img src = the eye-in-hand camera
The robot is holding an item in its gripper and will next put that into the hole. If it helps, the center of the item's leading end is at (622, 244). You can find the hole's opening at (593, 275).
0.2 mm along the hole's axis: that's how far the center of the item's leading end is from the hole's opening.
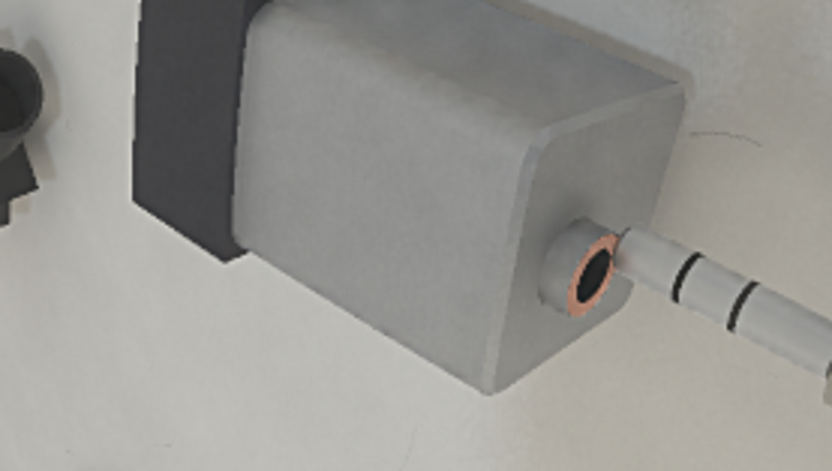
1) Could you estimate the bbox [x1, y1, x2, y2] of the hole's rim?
[575, 248, 610, 303]

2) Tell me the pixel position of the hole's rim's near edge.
(582, 270)

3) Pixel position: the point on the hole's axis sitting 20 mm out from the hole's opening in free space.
(742, 352)

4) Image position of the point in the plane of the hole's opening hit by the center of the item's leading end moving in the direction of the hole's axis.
(621, 244)

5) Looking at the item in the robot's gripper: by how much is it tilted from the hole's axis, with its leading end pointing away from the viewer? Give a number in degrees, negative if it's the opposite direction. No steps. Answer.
0

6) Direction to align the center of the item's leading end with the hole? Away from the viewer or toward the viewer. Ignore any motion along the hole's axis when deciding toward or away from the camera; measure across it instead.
toward

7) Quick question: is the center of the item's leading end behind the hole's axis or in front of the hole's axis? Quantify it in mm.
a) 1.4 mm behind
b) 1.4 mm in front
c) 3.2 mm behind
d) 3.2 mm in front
c
